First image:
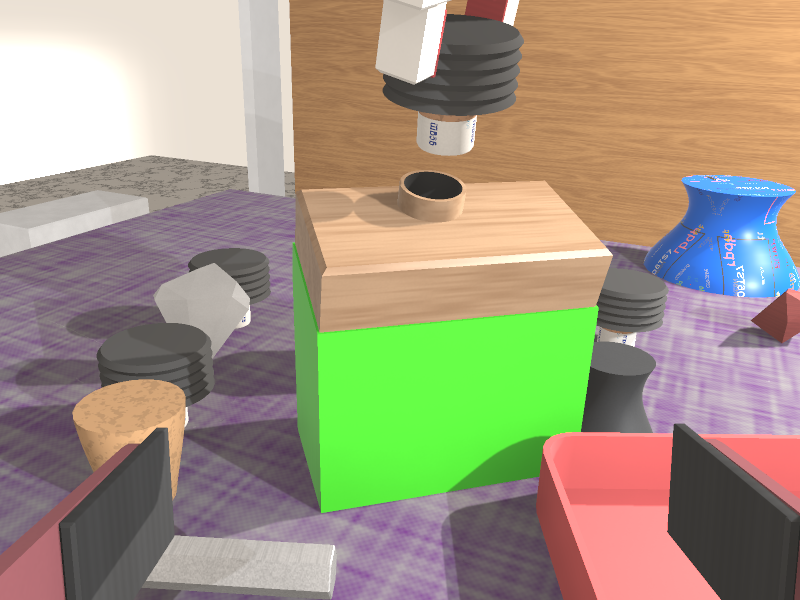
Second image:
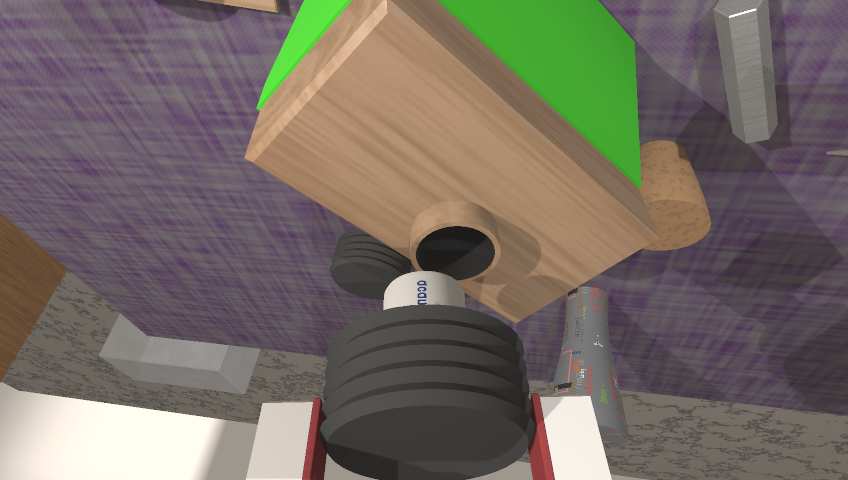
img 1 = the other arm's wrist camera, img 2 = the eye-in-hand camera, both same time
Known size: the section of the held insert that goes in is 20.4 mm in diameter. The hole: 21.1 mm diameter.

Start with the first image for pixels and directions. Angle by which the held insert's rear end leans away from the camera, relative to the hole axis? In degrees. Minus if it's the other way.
1.6
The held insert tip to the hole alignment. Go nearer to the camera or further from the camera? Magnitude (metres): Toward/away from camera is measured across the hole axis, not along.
Nearer, 0.0084 m
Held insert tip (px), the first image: (444, 145)
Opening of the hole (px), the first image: (433, 185)
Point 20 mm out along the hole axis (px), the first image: (440, 132)
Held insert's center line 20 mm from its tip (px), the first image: (449, 88)
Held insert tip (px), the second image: (424, 294)
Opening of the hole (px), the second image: (455, 254)
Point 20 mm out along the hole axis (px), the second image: (459, 314)
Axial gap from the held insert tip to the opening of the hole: 0.0120 m
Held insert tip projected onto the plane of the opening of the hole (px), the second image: (423, 259)
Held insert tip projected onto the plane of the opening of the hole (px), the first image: (440, 175)
